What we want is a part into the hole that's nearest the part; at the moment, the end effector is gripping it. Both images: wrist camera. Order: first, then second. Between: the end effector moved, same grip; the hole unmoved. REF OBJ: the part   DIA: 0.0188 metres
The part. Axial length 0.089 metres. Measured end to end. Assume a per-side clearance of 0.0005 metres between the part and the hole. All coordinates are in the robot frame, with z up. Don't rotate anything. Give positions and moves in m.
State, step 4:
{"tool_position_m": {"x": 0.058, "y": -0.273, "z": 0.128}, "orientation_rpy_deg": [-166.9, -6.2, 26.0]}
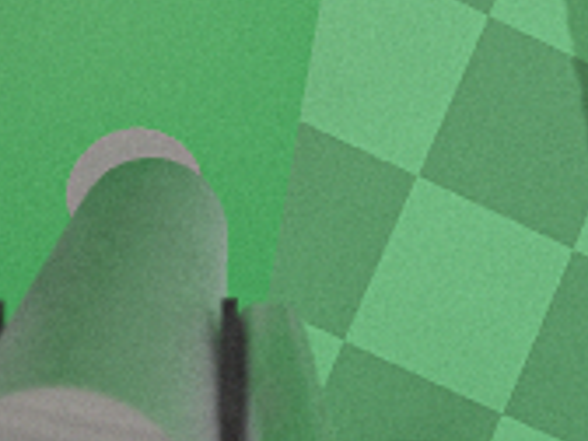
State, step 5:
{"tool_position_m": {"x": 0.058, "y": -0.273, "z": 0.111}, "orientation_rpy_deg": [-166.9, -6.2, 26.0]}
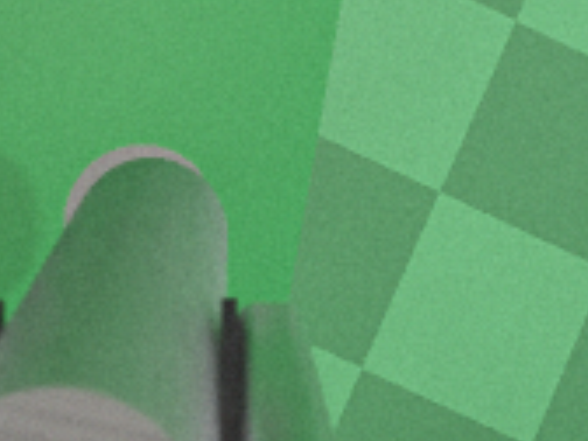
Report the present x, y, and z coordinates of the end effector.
{"x": 0.058, "y": -0.273, "z": 0.111}
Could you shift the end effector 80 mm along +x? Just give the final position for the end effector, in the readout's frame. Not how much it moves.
{"x": 0.138, "y": -0.273, "z": 0.111}
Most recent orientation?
[-166.9, -6.2, 26.0]
